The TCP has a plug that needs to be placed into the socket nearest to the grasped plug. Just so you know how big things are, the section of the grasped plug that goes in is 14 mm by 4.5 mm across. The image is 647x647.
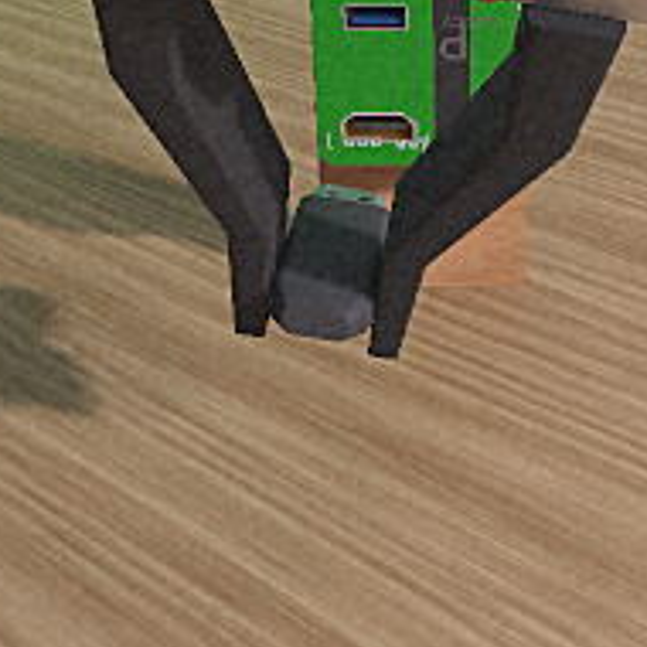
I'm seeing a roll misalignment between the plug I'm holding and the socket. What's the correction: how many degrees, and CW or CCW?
10° CCW

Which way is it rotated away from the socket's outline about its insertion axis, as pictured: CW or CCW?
CW

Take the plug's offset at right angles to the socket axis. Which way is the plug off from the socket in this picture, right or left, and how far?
Left, 1.7 mm

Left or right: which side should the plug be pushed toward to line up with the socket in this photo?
right
